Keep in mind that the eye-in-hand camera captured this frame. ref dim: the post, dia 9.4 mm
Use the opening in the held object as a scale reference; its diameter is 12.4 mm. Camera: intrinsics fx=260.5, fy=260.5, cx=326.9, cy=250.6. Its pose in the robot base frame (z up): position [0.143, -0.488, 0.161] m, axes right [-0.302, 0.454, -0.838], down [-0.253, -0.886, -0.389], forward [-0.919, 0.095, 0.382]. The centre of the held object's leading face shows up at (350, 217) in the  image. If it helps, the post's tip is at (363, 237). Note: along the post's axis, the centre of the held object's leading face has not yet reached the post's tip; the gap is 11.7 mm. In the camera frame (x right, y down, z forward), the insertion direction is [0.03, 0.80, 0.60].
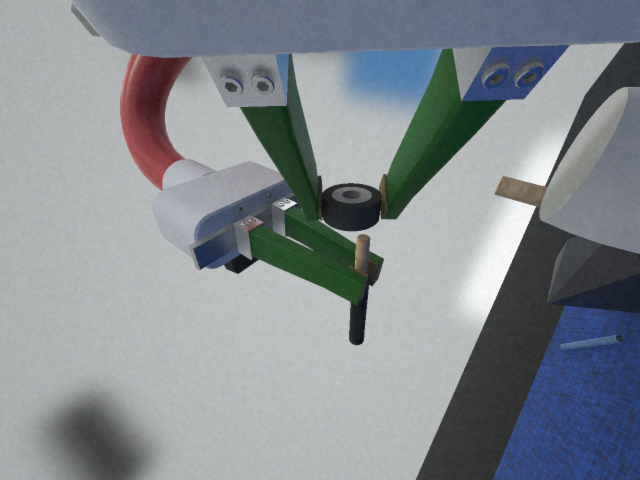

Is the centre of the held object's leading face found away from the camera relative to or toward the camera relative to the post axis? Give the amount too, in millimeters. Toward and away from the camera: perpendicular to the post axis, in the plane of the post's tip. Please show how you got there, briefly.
Leading end at (350, 217), post at (363, 237)
Gap along the axis ≈ 11.7 mm
Pushed straight on, it lands at (350, 232)
Its miss has a component of 4.5 px away from the camera
Scale that way ≈ 0.81 px/mm
Offset = 4.5 / 0.81 = 5.6 mm
=> away, 5.6 mm

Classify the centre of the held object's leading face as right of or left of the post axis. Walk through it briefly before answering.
Leading end at (350, 217), post at (363, 237)
Gap along the axis ≈ 11.7 mm
Pushed straight on, it lands at (350, 232)
Its miss has a component of 13.3 px left
Scale that way ≈ 1.48 px/mm
Offset = 13.3 / 1.48 = 9.0 mm
=> left

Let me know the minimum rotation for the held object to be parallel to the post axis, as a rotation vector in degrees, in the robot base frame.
[0, 0, -1]

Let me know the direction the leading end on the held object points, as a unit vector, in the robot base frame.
[-0.75, -0.65, -0.10]

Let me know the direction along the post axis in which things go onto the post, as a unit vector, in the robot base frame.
[-0.76, -0.64, -0.10]

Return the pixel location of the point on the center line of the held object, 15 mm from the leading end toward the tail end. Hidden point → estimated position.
(351, 196)

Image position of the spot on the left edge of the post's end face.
(357, 236)

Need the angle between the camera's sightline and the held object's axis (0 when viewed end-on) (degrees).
61°

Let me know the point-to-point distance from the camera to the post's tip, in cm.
17.6 cm

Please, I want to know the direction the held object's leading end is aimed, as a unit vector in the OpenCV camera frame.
[0.02, 0.81, 0.59]

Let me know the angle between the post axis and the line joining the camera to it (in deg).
56°

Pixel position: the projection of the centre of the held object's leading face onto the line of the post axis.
(364, 222)

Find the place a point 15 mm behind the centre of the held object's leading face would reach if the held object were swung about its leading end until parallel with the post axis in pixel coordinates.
(351, 196)
